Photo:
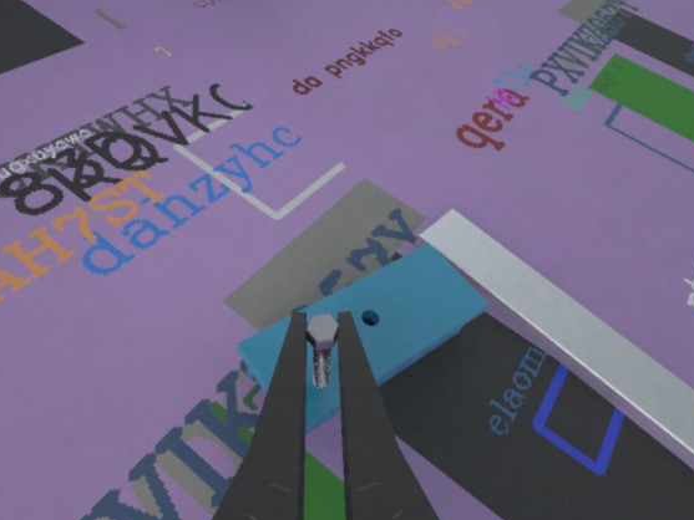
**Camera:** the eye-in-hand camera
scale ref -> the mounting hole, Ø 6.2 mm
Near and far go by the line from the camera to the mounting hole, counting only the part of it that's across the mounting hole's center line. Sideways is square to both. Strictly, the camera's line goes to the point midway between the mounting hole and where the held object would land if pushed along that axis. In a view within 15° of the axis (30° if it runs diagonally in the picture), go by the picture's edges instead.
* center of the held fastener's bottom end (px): (321, 381)
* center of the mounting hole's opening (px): (370, 317)
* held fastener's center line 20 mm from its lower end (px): (321, 351)
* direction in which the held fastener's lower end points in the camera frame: [-0.02, 0.59, 0.81]
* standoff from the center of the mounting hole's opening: 0.5 mm
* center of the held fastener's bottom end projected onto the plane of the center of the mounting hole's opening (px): (320, 381)
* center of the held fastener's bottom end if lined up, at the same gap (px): (370, 317)
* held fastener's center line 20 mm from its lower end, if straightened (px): (334, 349)

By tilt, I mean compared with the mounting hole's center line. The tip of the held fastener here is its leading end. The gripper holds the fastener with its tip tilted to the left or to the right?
The tip is tilted to the right.

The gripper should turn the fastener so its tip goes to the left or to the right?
So the tip goes to the left.

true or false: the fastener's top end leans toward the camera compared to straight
true

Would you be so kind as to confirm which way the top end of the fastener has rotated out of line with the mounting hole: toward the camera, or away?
Toward

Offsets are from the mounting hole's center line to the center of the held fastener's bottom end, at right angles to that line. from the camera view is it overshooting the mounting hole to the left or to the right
to the left

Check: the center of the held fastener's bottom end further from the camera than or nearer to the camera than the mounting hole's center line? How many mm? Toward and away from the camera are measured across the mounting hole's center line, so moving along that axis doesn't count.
28.8 mm nearer

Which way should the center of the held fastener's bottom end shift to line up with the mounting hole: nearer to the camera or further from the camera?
further
